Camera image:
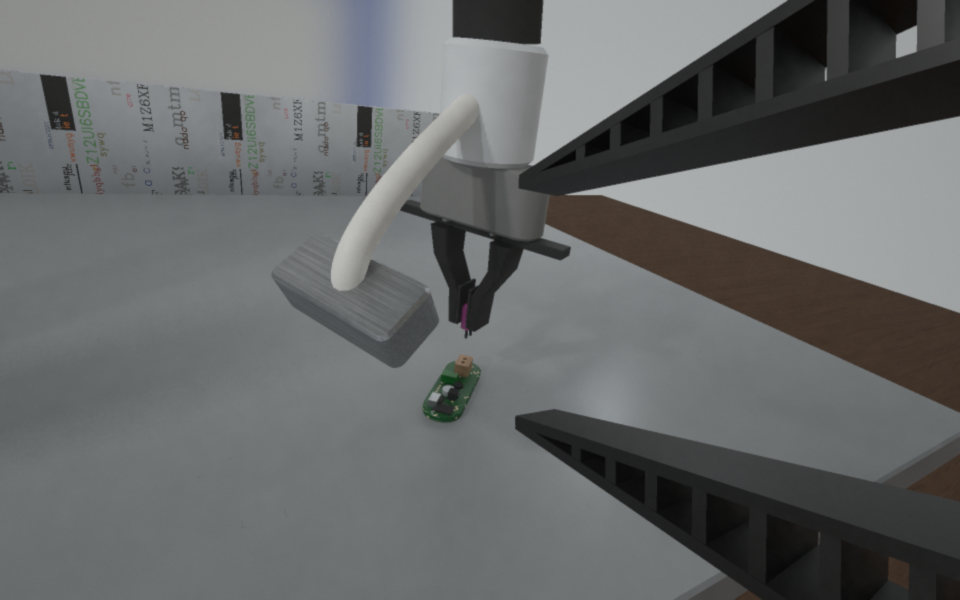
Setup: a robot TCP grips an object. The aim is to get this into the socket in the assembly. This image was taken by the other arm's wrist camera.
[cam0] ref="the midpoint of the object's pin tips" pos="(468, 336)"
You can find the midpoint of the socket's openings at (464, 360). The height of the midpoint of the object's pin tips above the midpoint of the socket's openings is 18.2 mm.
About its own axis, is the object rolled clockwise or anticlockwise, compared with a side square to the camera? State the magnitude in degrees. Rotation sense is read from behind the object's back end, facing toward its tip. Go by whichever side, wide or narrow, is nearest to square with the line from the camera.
Unclear from this view: somewhere between 73.0 degrees clockwise and 25.0 degrees clockwise. A closer look or another angle would help.

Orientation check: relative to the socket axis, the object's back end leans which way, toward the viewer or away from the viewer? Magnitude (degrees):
Hard to tell from this view: probably between 25.0 degrees toward and 3.0 degrees away. A closer look or another angle would help.

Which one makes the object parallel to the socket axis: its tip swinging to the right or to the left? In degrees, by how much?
Can't tell exactly from this view: somewhere between 5.0 degrees left and 23.0 degrees right. I'd look again from closer, or from another side.

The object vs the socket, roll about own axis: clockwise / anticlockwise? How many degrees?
Unclear from this view: probably between 39.0 degrees clockwise and 9.0 degrees anticlockwise. I'd look again from closer, or from another side.
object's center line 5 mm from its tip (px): (468, 330)
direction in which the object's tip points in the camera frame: [-0.10, 0.89, 0.44]
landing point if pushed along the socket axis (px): (465, 360)
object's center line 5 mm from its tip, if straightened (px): (468, 330)
